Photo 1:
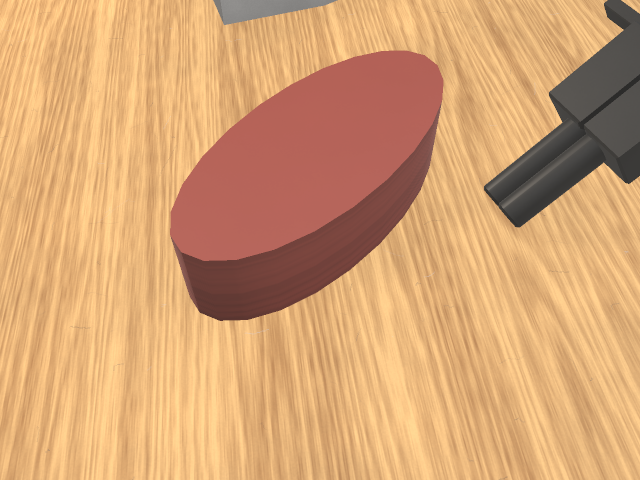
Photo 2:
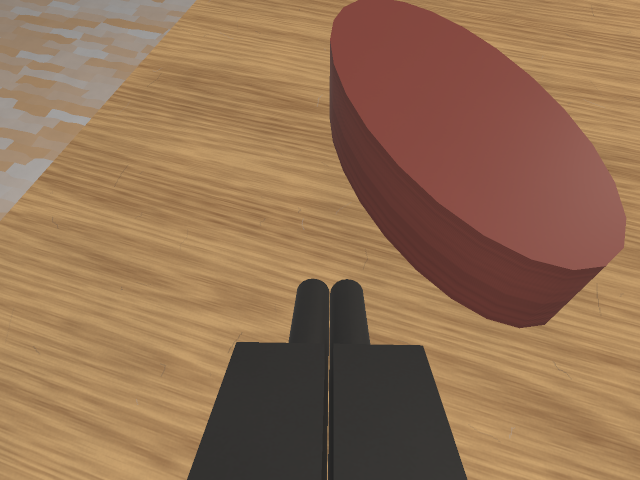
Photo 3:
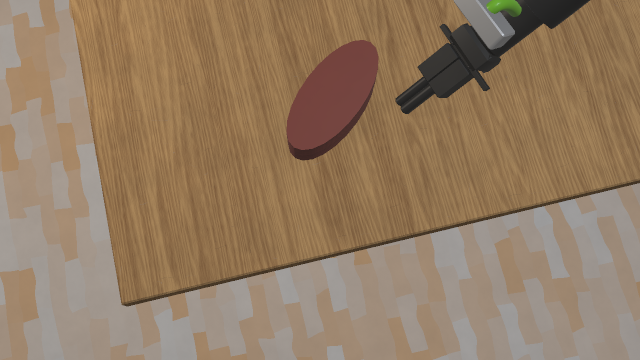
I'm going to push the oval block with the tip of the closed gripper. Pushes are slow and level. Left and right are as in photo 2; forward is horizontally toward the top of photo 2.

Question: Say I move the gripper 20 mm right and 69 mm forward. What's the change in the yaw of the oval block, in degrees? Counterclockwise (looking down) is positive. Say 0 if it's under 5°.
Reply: -13
